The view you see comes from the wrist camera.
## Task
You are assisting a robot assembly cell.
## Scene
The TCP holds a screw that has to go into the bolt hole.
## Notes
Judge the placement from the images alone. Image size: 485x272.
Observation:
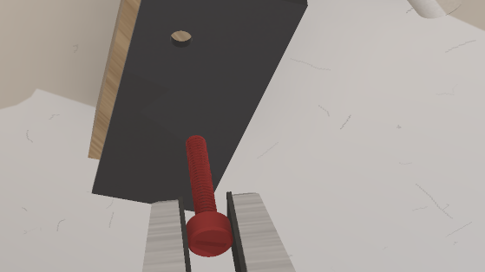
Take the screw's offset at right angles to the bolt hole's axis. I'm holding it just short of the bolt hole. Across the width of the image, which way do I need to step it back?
To the left.

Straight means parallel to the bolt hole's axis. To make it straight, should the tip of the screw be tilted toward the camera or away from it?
The tip should be tilted 9° toward the camera.

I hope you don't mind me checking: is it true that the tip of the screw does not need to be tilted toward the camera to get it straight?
No

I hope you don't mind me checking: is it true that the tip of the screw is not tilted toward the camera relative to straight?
Yes

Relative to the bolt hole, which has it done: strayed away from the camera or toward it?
toward

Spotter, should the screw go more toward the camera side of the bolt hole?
No

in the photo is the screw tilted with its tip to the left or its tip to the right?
left

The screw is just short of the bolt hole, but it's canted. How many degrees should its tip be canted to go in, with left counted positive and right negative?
-7°
